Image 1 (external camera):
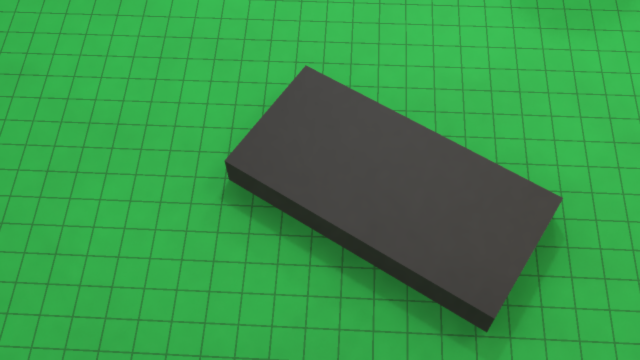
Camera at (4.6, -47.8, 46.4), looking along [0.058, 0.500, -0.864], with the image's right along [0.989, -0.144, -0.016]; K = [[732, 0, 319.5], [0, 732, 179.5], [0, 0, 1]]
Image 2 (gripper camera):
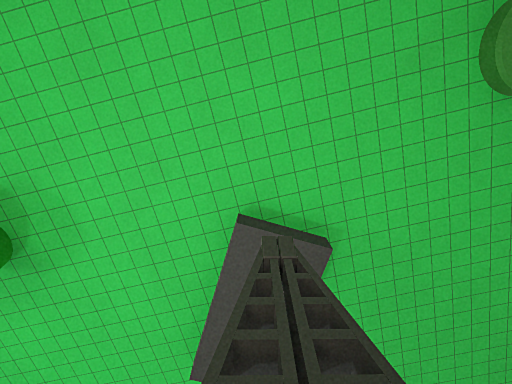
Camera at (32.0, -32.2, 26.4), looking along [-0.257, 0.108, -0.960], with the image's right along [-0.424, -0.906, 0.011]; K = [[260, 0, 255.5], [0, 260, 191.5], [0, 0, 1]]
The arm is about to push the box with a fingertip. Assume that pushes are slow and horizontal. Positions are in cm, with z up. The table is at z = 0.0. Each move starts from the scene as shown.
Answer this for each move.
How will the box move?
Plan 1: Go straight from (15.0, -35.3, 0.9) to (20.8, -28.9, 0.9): It slides, and turns counterclockwise by about 25° (seen from above).
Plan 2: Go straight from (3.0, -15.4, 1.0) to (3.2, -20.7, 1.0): It slides, and turns counterclockwise by about 15° (seen from above).
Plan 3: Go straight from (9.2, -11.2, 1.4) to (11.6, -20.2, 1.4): It slides, and turns counterclockwise by about 15° (seen from above).
